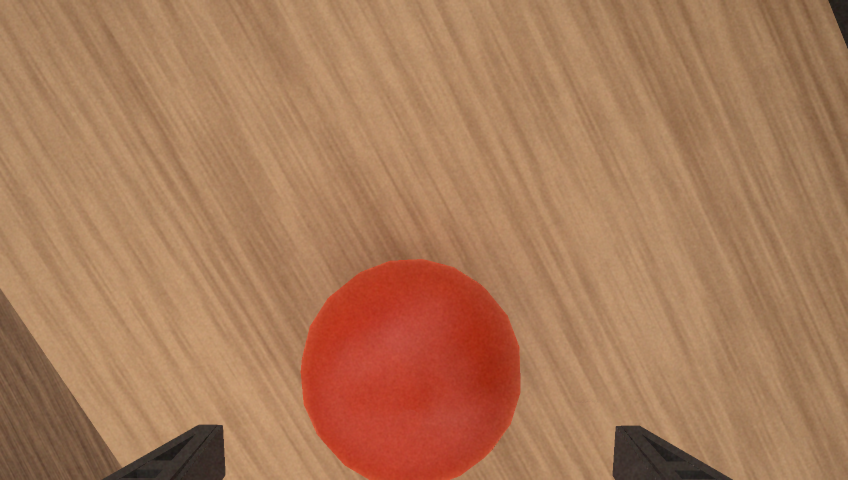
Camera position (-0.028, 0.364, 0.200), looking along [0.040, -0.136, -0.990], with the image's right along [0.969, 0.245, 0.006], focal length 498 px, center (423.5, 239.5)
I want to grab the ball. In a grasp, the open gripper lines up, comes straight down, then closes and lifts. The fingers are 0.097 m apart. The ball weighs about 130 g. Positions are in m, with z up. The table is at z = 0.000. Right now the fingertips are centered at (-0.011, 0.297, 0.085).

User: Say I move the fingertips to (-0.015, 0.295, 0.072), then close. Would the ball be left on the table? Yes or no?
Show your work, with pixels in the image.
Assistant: Open fingertips: (230, 426) and (582, 427)
Their height above the table: 0.072 m
Way in: clear.
The fingers overlap it by 0.002 m from their tips.
They meet a corner or a slope.
That's too steep for friction to hold.
Answer: Yes

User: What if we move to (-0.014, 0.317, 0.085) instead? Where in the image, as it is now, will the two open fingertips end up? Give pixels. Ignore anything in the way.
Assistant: (229, 372) and (627, 373)
